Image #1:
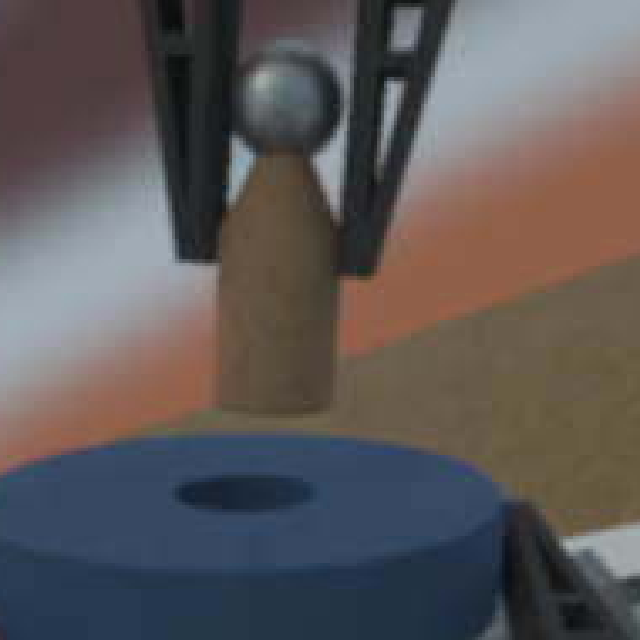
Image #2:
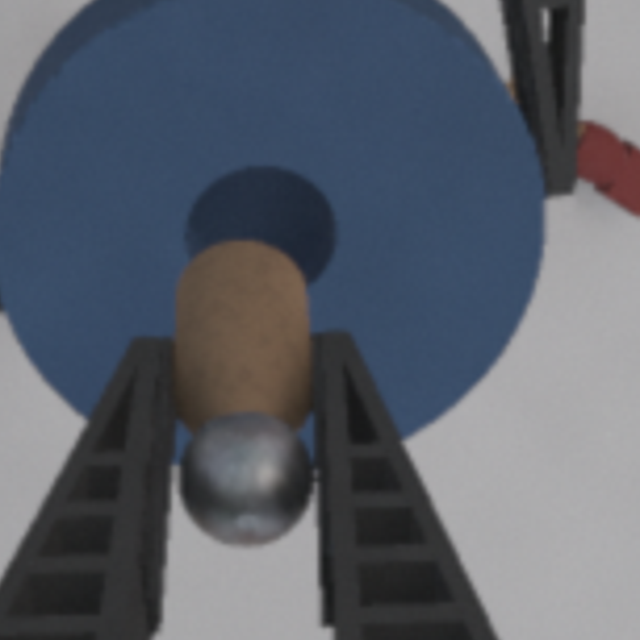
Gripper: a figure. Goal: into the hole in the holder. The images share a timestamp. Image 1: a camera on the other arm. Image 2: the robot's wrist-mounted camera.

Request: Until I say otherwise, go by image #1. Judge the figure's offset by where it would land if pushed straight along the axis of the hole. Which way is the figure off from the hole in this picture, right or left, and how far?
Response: Right, 3.8 mm
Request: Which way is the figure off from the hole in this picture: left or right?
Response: right
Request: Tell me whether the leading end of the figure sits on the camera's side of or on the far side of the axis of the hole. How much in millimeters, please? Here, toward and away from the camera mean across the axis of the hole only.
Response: 1.7 mm to the far side
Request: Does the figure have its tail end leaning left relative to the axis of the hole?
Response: No
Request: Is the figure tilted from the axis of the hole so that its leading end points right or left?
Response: Left
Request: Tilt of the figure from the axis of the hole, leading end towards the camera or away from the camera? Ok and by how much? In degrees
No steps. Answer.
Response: 1° towards
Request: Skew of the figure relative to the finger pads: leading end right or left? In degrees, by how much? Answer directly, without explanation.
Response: 2° right
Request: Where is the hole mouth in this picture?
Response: [245, 492]
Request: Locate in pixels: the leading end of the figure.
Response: [272, 405]
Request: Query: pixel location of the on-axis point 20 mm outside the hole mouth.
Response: [243, 348]
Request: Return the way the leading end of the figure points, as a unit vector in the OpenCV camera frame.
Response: [-0.05, 0.95, 0.32]
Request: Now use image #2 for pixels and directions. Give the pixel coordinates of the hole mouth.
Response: [261, 236]
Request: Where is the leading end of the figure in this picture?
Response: [241, 296]
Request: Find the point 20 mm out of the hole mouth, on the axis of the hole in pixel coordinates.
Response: [272, 309]
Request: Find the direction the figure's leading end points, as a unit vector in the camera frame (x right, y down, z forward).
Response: [-0.05, -0.60, 0.80]
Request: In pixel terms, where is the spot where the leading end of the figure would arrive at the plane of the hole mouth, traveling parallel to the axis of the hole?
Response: [236, 253]
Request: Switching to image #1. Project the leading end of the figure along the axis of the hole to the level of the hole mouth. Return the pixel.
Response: [273, 489]
